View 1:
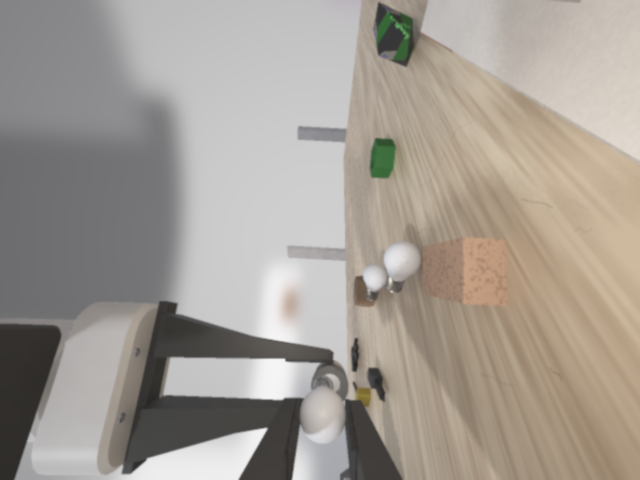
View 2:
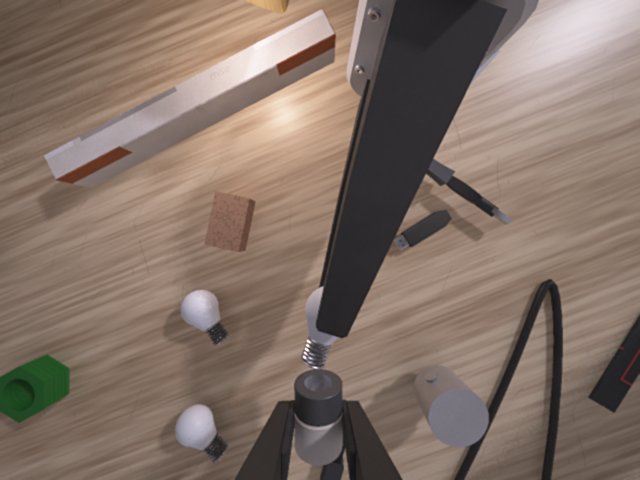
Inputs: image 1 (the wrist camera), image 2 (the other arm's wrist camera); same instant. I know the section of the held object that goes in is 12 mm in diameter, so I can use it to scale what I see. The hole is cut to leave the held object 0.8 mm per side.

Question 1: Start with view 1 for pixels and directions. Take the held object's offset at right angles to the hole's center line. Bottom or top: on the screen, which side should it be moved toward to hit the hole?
bottom
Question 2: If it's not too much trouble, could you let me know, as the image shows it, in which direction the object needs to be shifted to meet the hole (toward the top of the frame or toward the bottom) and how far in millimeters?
Toward the bottom of the frame, 3 mm
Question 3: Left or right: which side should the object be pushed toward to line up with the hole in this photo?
right
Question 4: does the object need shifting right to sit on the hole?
yes
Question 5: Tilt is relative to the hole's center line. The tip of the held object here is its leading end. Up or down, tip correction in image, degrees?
Down 18°
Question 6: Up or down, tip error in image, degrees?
Up 18°
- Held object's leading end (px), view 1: (323, 385)
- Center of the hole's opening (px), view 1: (329, 386)
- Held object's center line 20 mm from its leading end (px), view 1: (322, 406)
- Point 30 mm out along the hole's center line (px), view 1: (329, 398)
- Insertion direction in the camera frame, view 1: [0.05, 0.32, 0.95]
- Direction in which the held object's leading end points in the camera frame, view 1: [0.02, 0.02, 1.00]
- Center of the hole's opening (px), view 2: (318, 382)
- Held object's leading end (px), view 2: (312, 362)
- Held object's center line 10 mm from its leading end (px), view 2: (319, 342)
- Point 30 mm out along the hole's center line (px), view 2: (318, 322)
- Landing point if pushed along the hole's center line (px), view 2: (312, 387)
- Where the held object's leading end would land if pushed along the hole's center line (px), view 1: (323, 380)
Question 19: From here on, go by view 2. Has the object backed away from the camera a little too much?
No
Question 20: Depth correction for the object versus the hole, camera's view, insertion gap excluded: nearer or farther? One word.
farther
